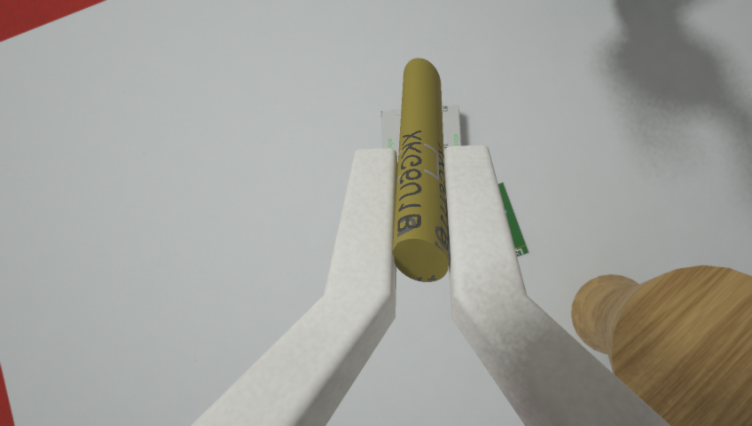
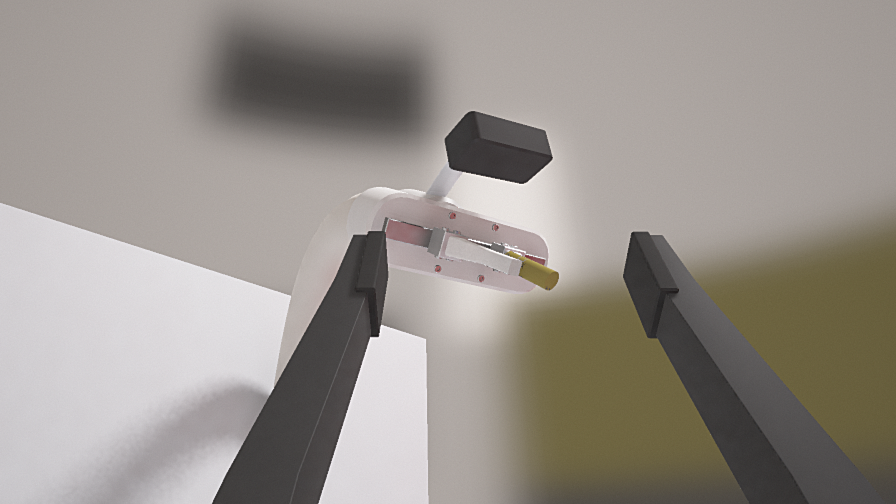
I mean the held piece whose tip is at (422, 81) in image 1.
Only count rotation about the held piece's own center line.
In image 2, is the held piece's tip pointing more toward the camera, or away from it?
toward
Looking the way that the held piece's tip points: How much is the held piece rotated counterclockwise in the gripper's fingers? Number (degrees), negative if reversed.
17
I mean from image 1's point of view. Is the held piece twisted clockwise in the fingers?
no
